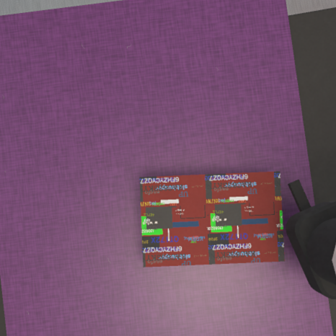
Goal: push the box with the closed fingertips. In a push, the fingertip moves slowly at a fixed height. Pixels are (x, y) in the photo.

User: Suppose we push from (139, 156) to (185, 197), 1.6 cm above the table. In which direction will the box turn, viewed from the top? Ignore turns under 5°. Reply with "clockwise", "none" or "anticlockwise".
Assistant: anticlockwise
